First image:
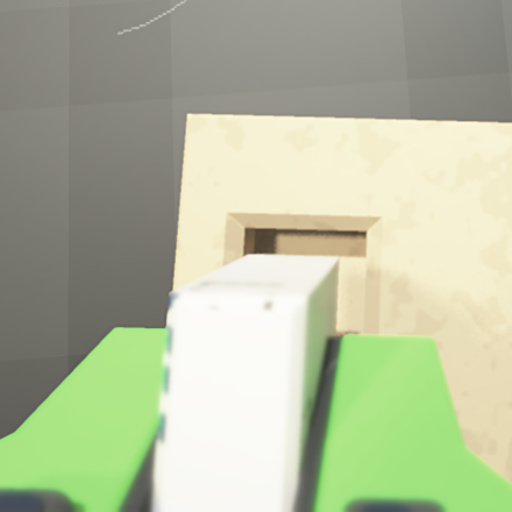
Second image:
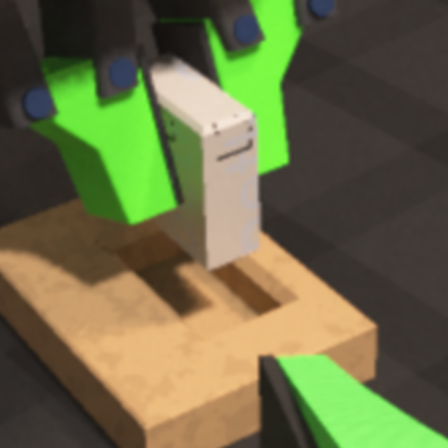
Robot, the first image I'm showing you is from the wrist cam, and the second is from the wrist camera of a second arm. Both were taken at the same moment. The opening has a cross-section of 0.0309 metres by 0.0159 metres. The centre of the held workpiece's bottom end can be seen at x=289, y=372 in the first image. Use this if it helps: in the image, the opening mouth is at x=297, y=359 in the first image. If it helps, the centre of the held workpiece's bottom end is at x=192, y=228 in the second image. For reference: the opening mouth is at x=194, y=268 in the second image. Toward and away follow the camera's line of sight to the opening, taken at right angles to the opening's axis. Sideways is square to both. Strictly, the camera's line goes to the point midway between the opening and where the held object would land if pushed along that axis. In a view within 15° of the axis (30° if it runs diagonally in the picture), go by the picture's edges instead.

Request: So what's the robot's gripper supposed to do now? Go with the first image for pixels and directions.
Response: It's lined up and straight, so guide it straight in.
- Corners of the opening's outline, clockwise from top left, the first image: x=241, y=228, x=366, y=232, x=356, y=497, x=223, y=494
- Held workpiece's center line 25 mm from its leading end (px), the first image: x=231, y=469
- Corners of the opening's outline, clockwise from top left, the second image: x=110, y=242, x=184, y=212, x=283, y=297, x=204, y=331
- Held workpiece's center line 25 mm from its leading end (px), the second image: x=186, y=101
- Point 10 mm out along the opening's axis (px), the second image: x=192, y=221
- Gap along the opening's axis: 9.2 mm
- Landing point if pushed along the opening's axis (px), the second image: x=194, y=272
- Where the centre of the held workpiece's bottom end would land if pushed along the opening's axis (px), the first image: x=301, y=351
